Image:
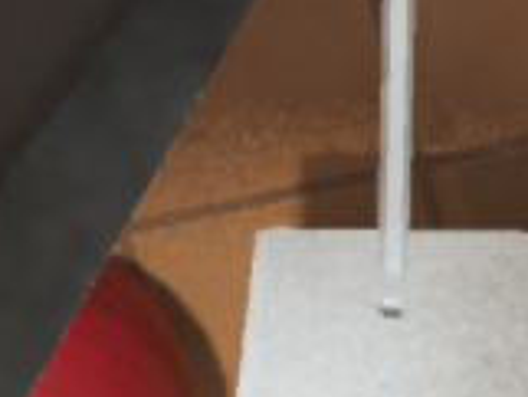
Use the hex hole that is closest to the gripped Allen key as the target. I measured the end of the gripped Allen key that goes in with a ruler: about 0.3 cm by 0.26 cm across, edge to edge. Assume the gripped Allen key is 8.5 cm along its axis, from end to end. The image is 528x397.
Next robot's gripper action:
It's lined up and straight, so slide it straight in.
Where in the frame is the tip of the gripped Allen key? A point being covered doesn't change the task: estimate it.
(392, 267)
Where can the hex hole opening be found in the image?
(391, 308)
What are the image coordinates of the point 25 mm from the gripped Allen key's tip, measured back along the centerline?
(397, 40)
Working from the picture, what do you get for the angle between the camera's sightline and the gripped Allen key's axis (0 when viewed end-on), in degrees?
54.3°
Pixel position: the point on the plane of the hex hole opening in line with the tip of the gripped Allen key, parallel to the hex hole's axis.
(391, 308)
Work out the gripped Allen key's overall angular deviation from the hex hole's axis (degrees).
0.0°
